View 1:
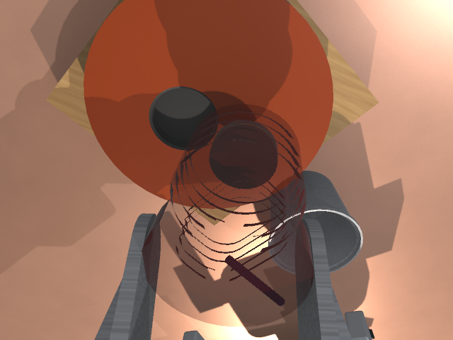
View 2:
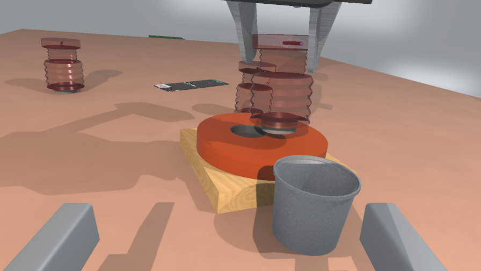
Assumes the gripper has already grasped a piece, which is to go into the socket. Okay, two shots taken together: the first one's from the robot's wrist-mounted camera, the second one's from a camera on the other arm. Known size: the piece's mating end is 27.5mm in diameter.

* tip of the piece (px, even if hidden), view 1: (244, 148)
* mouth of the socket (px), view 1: (183, 120)
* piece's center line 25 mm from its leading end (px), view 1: (239, 181)
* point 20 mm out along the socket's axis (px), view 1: (176, 142)
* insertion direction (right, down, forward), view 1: [0.03, -0.55, 0.83]
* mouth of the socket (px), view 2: (248, 130)
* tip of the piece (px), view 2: (278, 129)
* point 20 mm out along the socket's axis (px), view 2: (251, 107)
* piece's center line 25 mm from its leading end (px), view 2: (280, 96)
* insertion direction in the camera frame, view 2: [-0.09, 0.93, 0.36]
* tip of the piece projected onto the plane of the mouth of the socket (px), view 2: (277, 141)
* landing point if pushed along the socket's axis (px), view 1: (244, 137)
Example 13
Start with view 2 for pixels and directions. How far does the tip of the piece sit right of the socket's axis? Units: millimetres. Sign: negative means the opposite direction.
23.4
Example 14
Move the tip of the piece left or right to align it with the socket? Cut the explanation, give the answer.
left
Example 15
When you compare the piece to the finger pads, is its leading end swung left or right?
right
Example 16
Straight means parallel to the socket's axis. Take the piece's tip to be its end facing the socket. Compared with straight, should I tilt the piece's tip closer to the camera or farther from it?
Farther from the camera.
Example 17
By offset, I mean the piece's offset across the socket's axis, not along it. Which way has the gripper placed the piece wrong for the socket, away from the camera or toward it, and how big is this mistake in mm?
Toward the camera, 15.4 mm.
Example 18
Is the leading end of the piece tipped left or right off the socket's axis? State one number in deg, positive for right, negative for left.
5
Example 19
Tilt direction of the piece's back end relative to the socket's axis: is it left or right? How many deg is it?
5 deg left
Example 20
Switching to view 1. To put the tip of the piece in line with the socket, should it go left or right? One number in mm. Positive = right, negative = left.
-27.6
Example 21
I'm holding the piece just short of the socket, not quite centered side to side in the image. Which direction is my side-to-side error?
Rightward.
